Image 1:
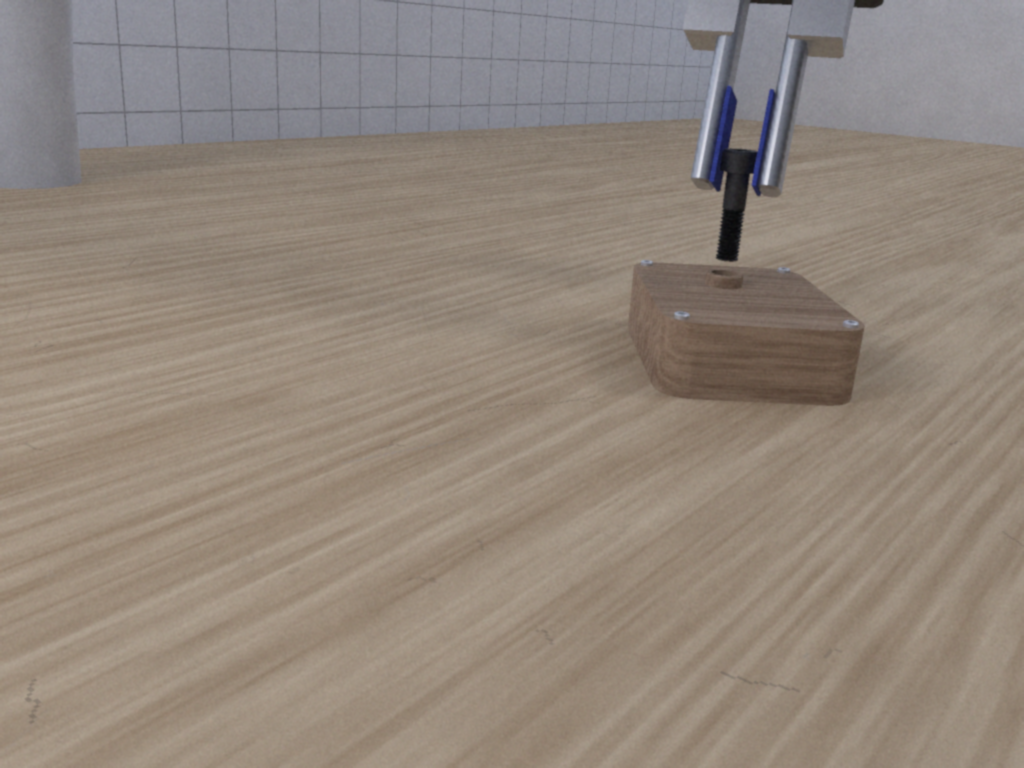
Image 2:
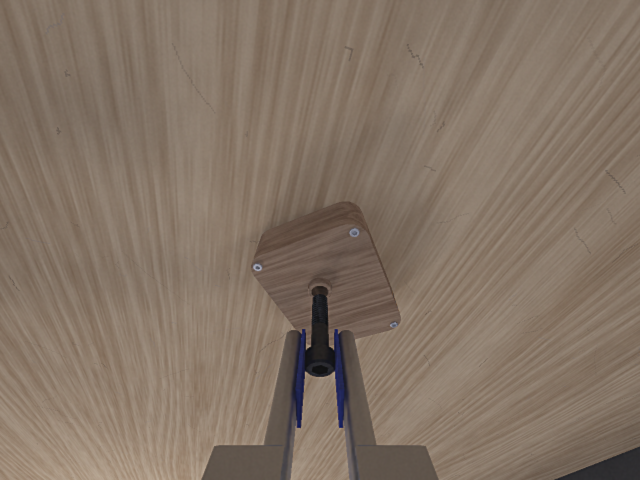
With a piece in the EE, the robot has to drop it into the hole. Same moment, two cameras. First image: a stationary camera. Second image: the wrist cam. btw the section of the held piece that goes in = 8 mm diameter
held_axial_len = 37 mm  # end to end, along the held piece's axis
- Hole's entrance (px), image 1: [724, 272]
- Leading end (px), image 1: [726, 259]
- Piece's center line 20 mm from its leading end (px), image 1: [734, 201]
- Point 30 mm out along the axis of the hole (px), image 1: [736, 185]
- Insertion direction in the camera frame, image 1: [-0.06, 0.94, 0.34]
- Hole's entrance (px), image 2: [319, 292]
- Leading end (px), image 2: [320, 299]
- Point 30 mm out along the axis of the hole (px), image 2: [319, 343]
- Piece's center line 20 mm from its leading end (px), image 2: [320, 332]
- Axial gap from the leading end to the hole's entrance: 4.8 mm
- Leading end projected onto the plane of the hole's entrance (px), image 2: [319, 292]
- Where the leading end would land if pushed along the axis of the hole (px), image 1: [724, 272]

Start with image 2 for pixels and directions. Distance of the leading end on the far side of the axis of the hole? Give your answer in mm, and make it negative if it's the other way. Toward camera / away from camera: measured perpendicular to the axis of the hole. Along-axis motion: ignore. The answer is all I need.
0.1

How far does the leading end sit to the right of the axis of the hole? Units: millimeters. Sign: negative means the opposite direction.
0.0

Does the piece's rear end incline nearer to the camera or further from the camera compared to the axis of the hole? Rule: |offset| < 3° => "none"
none
